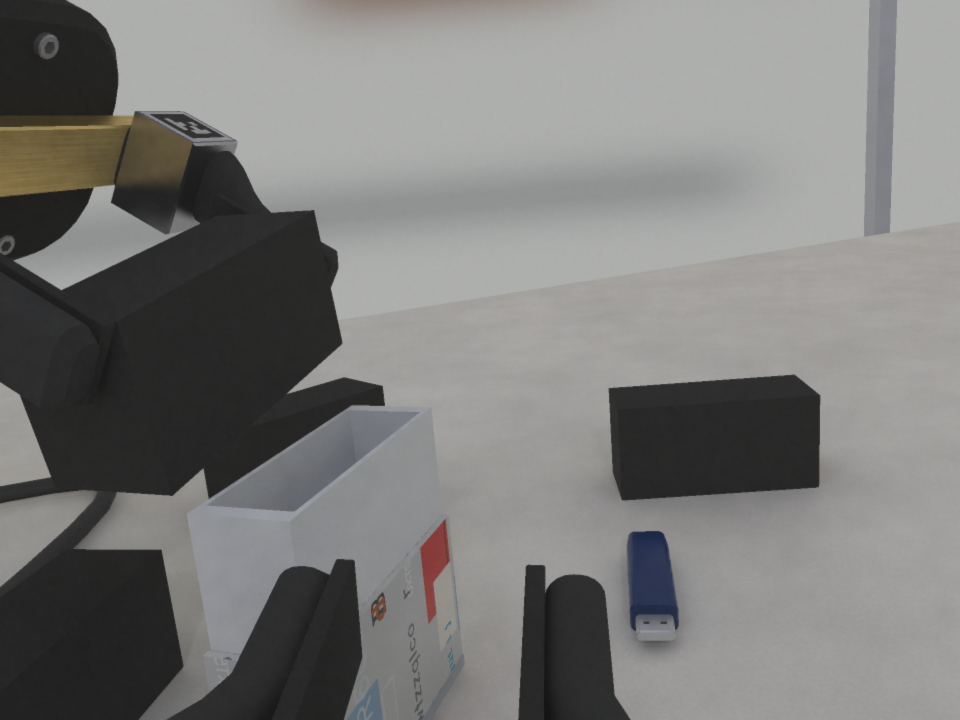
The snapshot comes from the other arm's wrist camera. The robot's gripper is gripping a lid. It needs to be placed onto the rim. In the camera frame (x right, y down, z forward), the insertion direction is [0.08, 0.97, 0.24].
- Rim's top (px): (326, 452)
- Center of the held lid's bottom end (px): (218, 407)
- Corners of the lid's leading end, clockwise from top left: (55, 488), (249, 344), (343, 344), (172, 497)
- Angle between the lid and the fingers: 60°
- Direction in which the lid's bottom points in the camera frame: [0.13, 0.91, 0.39]
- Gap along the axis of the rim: 6.0 mm
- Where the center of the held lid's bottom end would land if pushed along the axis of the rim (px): (223, 437)
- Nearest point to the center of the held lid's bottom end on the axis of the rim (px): (321, 420)

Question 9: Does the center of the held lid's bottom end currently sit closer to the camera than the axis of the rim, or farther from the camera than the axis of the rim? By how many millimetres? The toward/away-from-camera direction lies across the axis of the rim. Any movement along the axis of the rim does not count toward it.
Farther, 18.7 mm

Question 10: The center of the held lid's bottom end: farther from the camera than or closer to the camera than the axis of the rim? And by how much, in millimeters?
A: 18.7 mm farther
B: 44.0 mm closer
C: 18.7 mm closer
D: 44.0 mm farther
A

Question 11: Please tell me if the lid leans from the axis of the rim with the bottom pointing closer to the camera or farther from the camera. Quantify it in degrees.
Farther, 8°

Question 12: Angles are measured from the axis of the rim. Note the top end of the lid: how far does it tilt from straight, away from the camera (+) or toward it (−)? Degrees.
-8°
